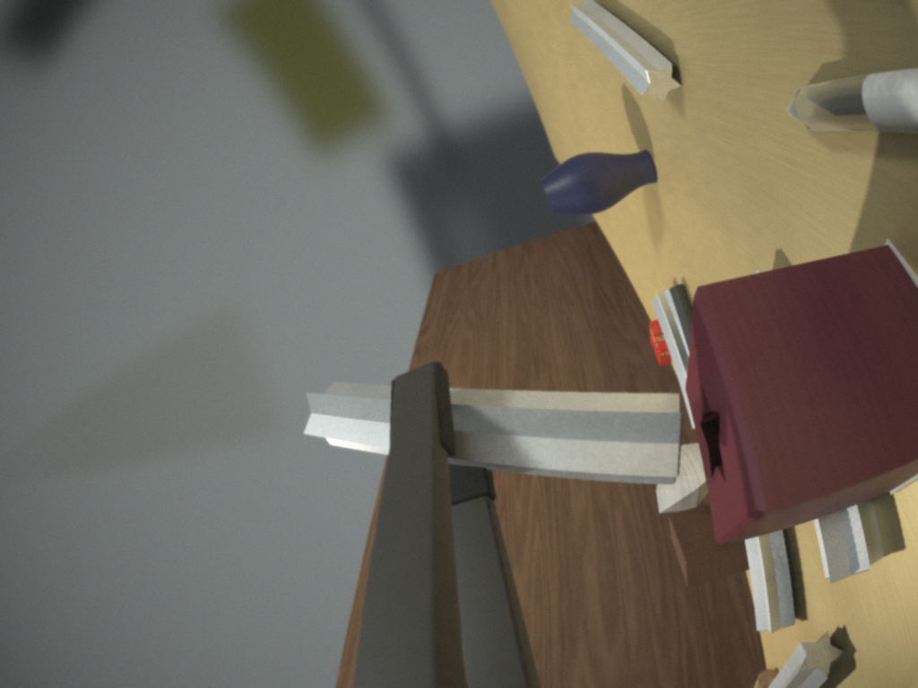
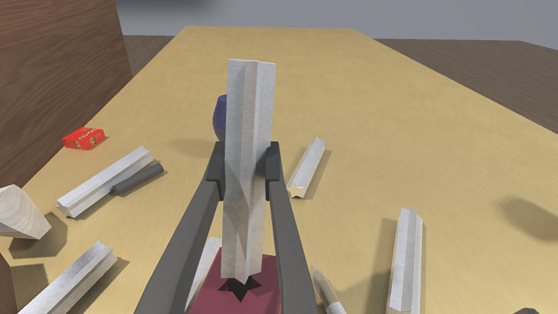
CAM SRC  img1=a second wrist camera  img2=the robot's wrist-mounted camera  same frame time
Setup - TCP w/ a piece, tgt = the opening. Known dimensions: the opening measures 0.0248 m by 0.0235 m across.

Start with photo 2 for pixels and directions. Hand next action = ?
Tilt the piece's rear end 3.9 degrees left and 12.9 degrees closer to the camera, pivoting on its leading end. Twist it 10.2 degrees clockwise, as seen from its rear end. Then push it straight in.
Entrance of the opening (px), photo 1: (711, 436)
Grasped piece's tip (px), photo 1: (679, 441)
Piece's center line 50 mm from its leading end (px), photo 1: (483, 430)
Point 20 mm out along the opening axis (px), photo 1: (629, 453)
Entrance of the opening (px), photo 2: (239, 282)
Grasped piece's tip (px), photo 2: (239, 271)
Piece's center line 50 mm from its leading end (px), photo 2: (244, 186)
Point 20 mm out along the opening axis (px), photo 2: (239, 256)
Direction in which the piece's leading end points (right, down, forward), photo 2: [-0.08, 0.96, 0.25]
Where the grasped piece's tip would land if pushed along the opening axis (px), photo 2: (240, 281)
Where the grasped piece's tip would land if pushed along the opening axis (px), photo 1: (711, 434)
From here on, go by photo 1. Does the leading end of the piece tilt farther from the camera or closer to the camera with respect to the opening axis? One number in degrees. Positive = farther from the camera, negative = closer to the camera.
-4.6
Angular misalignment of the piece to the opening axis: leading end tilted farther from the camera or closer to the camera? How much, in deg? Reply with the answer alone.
Closer, 4.6 degrees
